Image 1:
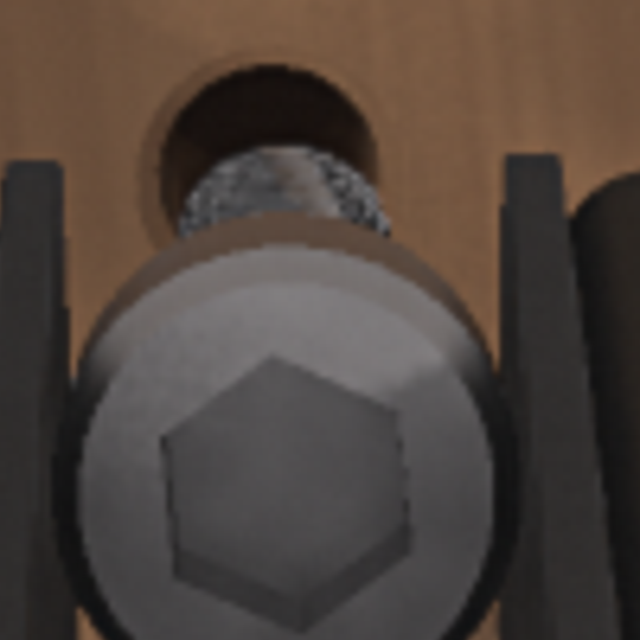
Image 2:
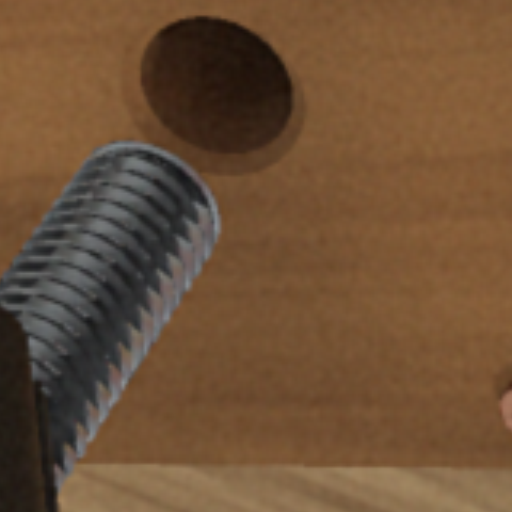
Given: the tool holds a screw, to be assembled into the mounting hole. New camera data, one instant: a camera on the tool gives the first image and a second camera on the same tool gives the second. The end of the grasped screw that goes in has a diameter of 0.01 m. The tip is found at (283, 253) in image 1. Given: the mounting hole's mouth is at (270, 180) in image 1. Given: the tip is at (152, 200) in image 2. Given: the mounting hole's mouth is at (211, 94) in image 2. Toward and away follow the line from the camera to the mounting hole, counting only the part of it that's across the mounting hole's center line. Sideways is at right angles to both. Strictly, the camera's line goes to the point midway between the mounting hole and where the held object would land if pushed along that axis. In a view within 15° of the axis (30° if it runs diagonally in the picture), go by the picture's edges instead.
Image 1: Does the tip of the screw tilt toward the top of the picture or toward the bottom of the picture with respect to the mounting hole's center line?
Down
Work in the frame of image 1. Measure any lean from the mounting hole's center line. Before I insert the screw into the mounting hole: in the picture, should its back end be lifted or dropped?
Dropped
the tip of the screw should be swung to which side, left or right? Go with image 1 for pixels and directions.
left
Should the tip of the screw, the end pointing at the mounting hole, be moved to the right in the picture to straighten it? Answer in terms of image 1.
No
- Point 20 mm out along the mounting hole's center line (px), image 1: (290, 293)
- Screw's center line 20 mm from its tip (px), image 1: (284, 338)
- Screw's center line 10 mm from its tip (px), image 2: (88, 294)
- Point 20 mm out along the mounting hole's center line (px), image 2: (117, 259)
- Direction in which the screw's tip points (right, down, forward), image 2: [0.46, -0.48, 0.75]
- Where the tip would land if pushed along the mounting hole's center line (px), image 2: (212, 94)
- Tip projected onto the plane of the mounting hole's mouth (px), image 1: (270, 181)
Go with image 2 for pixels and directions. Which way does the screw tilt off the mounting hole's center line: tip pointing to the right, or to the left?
Right
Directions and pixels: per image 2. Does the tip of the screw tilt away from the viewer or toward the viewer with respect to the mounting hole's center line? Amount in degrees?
5 degrees toward
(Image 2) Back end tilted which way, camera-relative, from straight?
Away from the camera.
